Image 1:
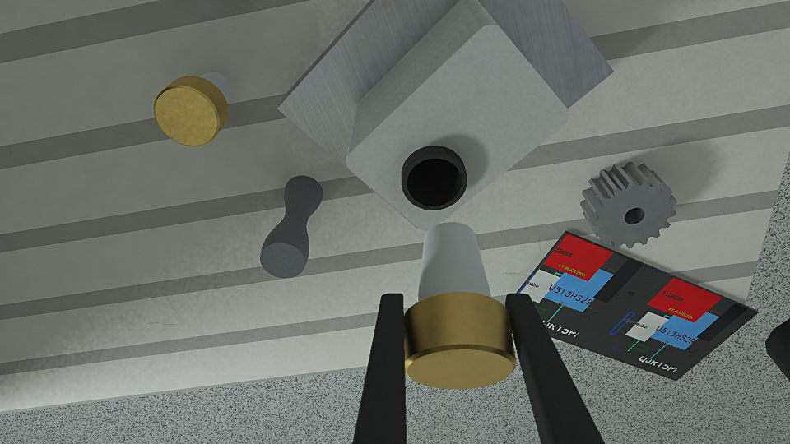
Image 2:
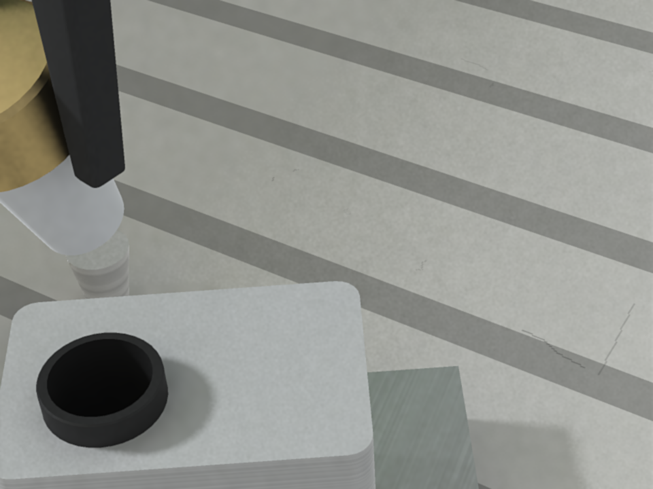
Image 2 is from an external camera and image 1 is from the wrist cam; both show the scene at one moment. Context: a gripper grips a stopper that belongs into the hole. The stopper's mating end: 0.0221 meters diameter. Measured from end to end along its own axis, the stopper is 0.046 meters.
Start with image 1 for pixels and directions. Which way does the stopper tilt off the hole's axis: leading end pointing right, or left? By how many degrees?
right, 4 deg
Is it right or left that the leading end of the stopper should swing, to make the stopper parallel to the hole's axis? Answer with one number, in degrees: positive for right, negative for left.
-4
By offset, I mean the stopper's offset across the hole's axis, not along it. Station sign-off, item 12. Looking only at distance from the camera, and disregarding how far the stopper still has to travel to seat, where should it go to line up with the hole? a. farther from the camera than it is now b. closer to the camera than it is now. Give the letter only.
a
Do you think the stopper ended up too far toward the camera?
Yes
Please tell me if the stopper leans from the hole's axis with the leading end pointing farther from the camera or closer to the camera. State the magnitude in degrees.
closer, 18 deg
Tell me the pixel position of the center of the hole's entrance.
(434, 183)
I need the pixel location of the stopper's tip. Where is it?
(449, 237)
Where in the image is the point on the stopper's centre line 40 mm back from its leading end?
(458, 351)
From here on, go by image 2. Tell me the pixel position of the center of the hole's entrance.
(99, 376)
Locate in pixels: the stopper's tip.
(82, 218)
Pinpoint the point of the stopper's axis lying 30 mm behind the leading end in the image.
(13, 121)
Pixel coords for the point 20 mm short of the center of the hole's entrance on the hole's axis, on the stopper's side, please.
(83, 310)
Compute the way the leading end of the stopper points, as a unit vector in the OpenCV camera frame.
[0.26, 0.55, 0.79]
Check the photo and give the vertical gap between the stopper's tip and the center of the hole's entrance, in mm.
43 mm
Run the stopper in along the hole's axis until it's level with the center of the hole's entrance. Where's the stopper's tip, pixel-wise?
(117, 372)
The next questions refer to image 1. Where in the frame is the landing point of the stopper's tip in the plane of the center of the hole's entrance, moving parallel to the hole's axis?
(439, 175)
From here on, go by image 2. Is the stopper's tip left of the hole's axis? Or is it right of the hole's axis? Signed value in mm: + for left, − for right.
-4
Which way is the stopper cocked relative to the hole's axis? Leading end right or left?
right
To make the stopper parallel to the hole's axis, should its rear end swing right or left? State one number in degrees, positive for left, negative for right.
-16
